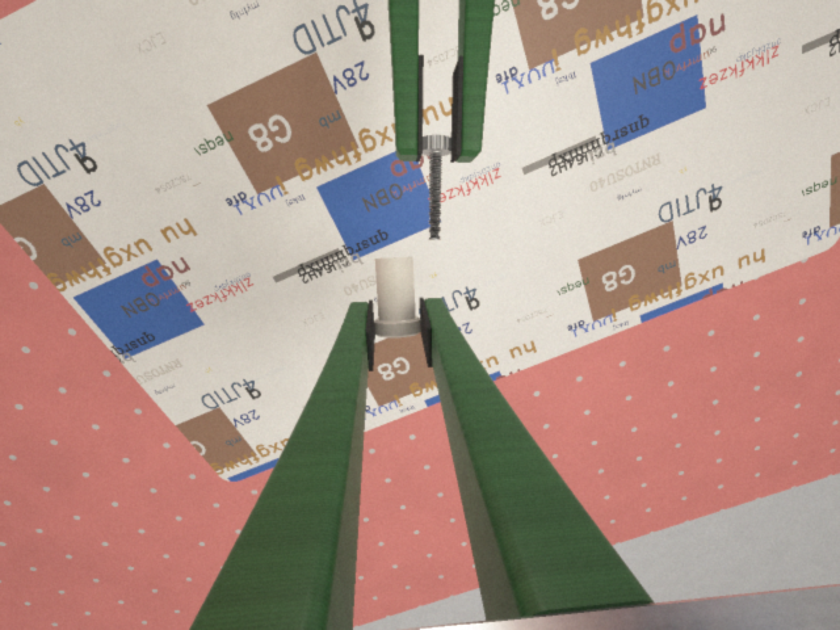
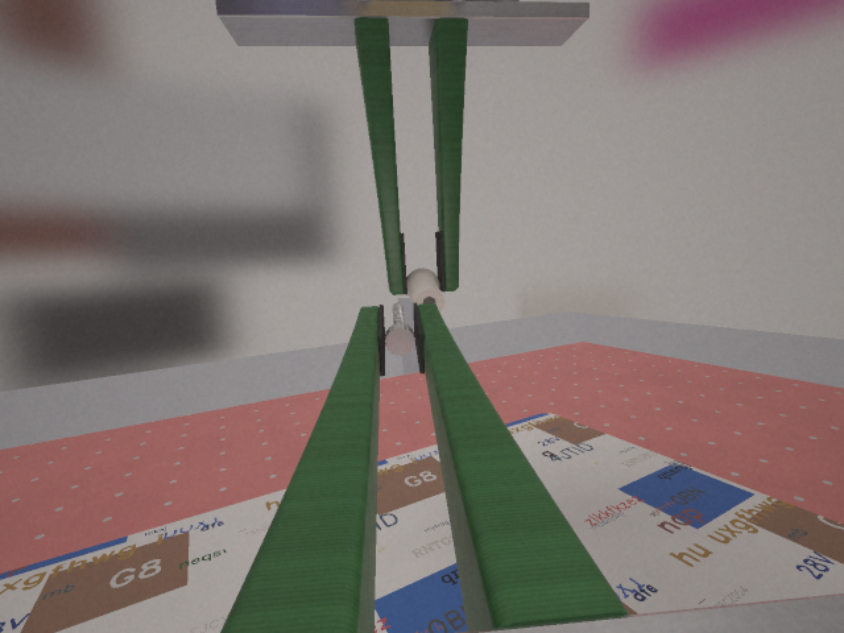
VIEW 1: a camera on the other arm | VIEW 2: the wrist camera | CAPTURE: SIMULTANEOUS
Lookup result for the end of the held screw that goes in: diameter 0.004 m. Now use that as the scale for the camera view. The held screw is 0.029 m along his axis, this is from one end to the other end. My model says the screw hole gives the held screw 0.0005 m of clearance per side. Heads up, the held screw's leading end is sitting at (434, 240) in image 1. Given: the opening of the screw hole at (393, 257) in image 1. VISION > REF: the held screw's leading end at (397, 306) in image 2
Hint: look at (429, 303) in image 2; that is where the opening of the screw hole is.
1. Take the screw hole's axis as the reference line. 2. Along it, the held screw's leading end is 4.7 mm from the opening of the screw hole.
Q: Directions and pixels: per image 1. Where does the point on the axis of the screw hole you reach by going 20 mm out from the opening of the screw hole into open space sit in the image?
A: (390, 190)
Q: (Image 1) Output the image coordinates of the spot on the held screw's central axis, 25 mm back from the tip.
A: (435, 154)
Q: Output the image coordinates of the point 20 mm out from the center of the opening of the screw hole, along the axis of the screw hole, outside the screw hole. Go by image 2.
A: (438, 324)
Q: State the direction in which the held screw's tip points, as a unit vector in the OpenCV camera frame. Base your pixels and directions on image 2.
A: [-0.08, -0.39, 0.92]
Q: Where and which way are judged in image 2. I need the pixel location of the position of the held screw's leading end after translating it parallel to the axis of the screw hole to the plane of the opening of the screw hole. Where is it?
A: (396, 302)
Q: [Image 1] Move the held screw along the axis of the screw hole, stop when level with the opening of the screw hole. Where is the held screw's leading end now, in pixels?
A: (435, 255)
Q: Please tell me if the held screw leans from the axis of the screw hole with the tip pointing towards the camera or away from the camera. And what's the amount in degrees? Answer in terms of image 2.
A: Away, 1°
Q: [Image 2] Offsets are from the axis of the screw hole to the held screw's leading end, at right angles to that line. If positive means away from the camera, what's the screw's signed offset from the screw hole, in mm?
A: -4.7 mm
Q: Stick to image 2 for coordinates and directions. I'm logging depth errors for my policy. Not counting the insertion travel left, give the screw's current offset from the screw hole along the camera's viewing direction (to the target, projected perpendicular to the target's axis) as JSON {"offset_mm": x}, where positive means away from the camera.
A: {"offset_mm": -4.7}
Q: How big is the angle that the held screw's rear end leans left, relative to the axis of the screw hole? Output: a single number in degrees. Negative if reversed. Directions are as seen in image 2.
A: 3
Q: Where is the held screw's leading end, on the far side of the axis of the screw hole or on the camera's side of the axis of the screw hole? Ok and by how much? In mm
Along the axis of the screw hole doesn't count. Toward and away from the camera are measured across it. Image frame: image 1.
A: Camera's side, 0.8 mm
